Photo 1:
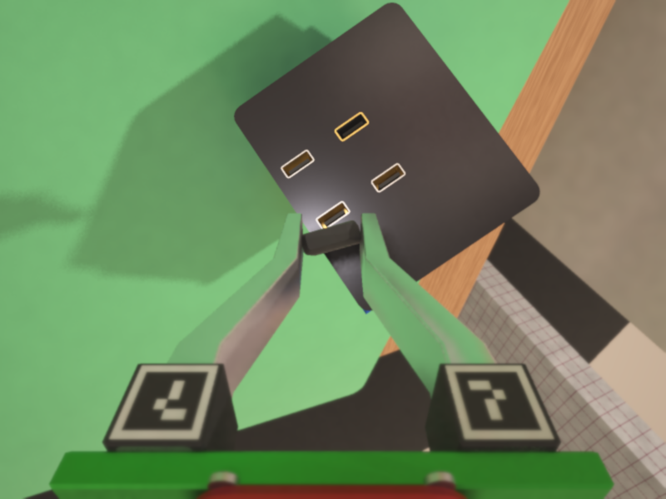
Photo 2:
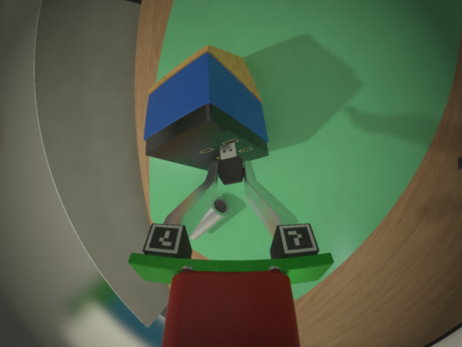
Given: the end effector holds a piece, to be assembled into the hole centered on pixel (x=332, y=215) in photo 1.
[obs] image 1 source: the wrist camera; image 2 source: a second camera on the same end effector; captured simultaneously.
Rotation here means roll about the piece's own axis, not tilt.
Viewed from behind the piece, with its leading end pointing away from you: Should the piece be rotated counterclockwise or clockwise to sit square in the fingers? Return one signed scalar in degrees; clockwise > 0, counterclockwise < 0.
15
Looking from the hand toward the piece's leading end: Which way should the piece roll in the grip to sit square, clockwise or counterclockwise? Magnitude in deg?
15° clockwise
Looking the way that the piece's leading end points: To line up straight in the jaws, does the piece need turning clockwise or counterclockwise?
Clockwise
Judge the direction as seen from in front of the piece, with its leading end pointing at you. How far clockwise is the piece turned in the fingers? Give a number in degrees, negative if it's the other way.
15
